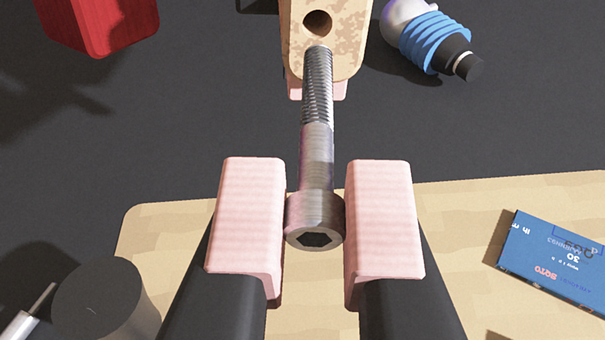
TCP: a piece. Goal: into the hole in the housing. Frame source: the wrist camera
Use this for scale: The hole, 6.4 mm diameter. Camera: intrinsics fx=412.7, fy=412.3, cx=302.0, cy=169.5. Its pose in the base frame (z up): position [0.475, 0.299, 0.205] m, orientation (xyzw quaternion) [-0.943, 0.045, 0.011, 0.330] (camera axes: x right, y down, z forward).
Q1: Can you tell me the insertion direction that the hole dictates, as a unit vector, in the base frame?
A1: [0.00, 0.99, -0.14]

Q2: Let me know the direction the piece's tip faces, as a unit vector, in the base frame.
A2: [0.12, 0.99, 0.04]

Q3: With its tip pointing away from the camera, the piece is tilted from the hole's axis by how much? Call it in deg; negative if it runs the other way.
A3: -9

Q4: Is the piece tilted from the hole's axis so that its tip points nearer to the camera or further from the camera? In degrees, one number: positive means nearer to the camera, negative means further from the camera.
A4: +9

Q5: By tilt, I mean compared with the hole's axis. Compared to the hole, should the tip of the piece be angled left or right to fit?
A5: Left.

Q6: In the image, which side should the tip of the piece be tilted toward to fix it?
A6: Left

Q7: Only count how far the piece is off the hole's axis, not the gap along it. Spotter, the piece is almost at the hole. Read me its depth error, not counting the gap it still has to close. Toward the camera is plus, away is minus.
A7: -3.4 mm

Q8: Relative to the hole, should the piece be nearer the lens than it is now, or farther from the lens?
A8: Nearer

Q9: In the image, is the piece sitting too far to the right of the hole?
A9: No

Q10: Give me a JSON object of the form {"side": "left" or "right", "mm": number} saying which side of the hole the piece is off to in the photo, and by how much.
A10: {"side": "left", "mm": 1.1}
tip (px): [318, 55]
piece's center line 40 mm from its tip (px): [314, 231]
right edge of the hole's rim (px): [332, 20]
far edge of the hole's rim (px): [320, 38]
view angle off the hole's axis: 25°
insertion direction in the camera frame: [-0.07, -0.68, 0.73]
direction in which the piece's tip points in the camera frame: [0.04, -0.81, 0.59]
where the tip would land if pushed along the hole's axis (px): [315, 40]
